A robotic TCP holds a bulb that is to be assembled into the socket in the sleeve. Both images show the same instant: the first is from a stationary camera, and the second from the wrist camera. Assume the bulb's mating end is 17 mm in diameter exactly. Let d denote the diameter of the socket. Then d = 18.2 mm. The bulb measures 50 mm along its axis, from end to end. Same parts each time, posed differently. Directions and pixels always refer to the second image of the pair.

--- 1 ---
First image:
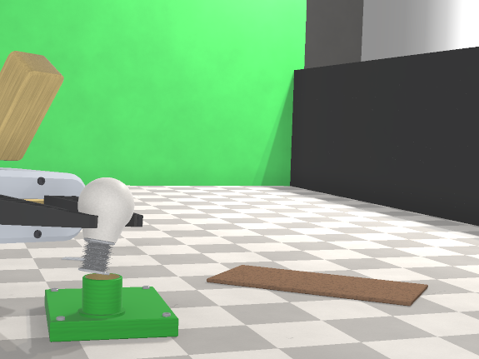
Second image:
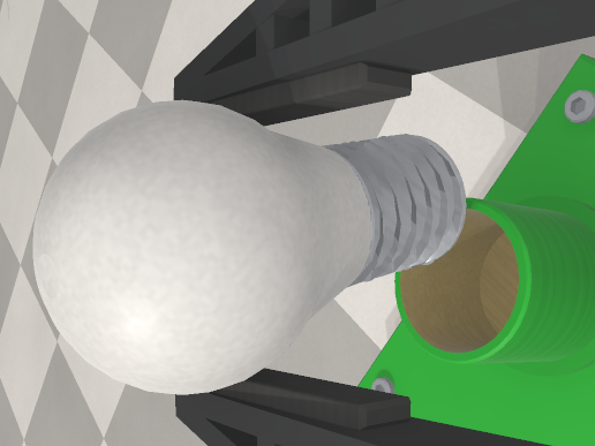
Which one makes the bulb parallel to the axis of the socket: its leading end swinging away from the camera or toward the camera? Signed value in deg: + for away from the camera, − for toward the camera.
-2
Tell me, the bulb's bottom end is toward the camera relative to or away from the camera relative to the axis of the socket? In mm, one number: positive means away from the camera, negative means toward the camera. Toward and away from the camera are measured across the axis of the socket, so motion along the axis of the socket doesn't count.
4.8
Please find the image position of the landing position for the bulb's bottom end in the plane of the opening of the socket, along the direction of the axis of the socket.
(434, 202)

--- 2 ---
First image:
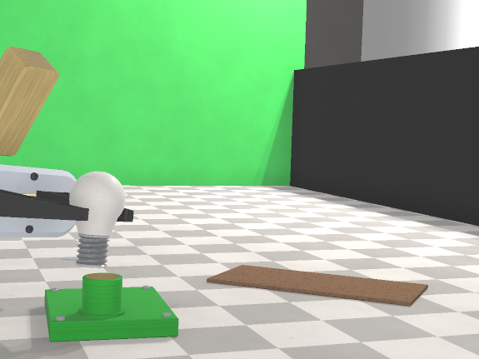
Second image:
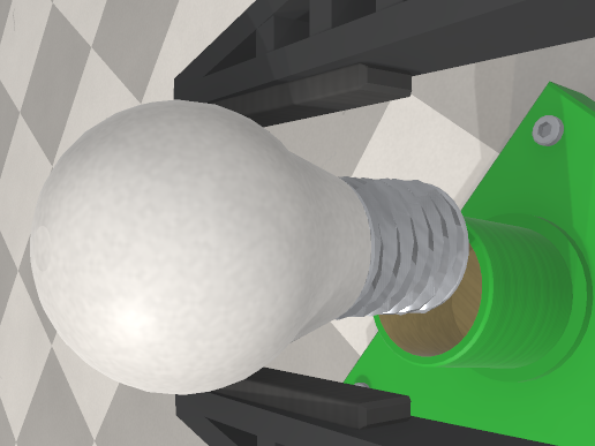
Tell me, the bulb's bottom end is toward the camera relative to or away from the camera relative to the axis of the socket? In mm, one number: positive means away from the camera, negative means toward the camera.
-3.0
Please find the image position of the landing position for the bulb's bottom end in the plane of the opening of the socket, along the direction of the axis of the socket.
(447, 251)

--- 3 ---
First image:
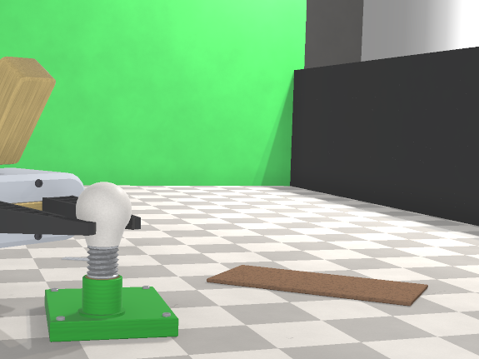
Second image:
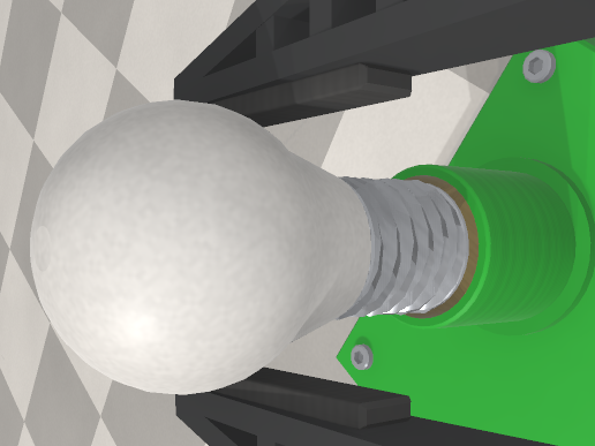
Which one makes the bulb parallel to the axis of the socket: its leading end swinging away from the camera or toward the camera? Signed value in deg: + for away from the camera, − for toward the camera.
0
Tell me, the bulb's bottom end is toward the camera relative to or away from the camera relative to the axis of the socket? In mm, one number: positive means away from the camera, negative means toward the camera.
0.0
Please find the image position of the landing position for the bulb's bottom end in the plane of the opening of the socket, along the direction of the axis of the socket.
(418, 247)
